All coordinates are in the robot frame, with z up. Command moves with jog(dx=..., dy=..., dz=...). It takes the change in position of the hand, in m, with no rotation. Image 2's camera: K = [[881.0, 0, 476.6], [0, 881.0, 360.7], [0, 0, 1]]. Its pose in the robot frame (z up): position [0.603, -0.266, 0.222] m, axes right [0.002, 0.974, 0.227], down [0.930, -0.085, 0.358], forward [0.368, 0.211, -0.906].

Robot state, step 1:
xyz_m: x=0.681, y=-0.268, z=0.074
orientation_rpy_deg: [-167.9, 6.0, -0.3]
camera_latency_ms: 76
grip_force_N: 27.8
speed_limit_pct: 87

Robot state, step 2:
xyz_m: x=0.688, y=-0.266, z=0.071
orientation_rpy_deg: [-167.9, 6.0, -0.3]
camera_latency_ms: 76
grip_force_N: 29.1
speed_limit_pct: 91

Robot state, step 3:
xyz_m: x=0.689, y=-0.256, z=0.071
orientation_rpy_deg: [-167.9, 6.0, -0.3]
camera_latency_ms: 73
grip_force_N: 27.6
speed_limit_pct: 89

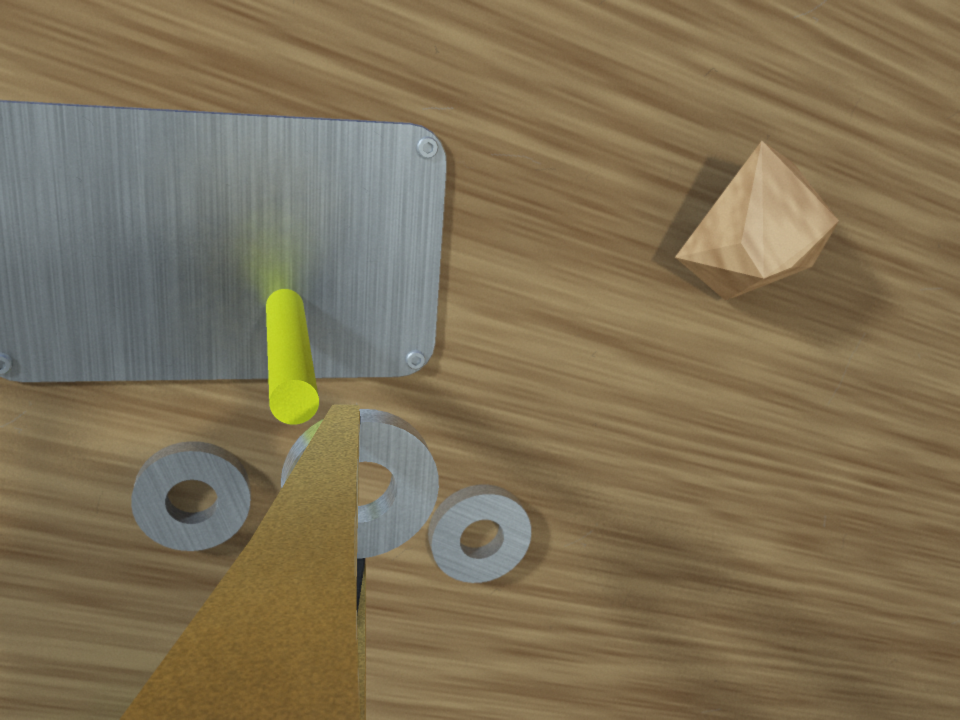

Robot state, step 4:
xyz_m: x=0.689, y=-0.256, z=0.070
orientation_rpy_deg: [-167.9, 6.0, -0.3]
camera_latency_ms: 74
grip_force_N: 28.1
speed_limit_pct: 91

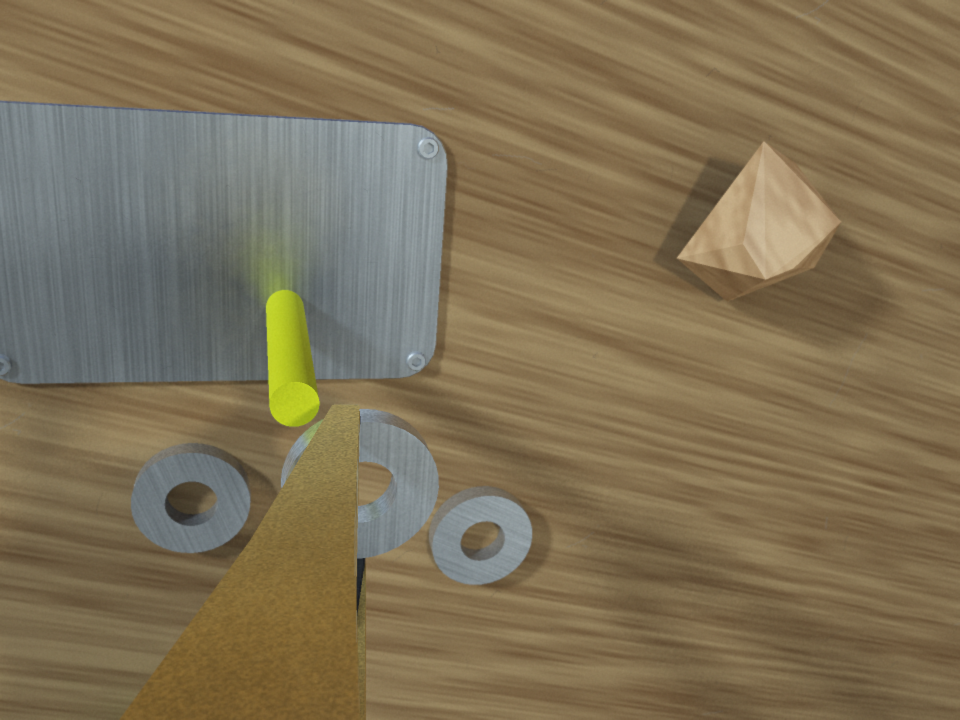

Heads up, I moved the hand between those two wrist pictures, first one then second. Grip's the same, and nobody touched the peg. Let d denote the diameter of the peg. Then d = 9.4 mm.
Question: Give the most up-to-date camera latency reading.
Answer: 74 ms
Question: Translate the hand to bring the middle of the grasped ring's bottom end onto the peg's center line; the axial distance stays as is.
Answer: jog(dx=-0.016, dy=-0.011, dz=0.000)
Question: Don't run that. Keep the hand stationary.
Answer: jog(dx=0.000, dy=0.000, dz=0.000)
